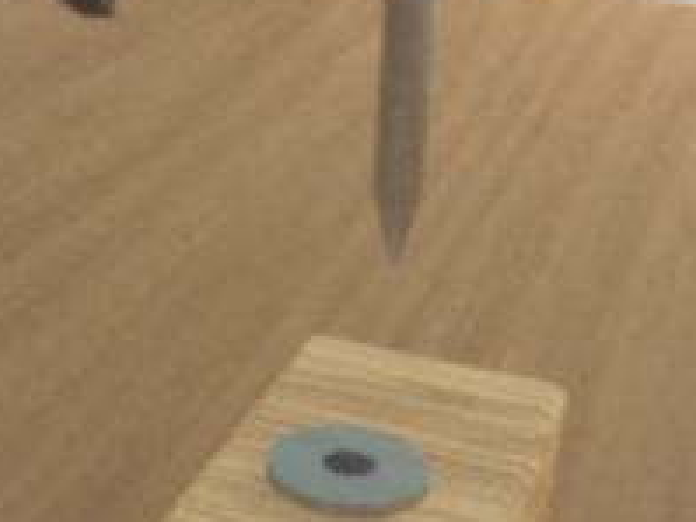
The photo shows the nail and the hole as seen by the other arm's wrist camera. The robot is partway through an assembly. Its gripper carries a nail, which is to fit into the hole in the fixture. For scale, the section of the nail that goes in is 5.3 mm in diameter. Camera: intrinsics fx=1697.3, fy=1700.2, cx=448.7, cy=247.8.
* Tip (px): (392, 265)
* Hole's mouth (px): (349, 463)
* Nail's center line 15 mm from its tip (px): (402, 124)
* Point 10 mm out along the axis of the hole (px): (360, 378)
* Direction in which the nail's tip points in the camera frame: [-0.07, 0.95, 0.31]
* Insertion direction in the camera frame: [-0.13, 0.93, 0.34]
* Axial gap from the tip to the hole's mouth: 22.5 mm
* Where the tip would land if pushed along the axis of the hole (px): (368, 458)

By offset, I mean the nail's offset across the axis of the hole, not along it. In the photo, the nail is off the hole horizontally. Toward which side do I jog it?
The left side

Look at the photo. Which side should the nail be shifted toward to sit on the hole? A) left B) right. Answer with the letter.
A

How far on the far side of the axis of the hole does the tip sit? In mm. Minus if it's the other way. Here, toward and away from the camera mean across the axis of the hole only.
1.6

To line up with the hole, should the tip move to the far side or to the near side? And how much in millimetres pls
1.6 mm to the near side

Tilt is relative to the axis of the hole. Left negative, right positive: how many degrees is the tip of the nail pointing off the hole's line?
3°

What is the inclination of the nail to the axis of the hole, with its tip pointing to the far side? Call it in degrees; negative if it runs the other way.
-2
